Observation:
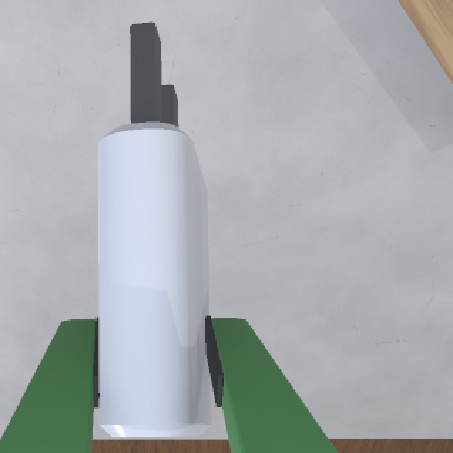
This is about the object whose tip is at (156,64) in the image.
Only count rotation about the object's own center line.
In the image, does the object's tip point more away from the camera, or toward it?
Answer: Away

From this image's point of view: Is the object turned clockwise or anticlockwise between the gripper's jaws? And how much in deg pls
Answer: Anticlockwise, 11.2°

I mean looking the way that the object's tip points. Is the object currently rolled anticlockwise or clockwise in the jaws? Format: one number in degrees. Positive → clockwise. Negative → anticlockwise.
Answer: -11.2

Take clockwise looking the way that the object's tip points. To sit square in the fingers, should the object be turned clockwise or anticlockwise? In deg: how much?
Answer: Clockwise, 11.2°
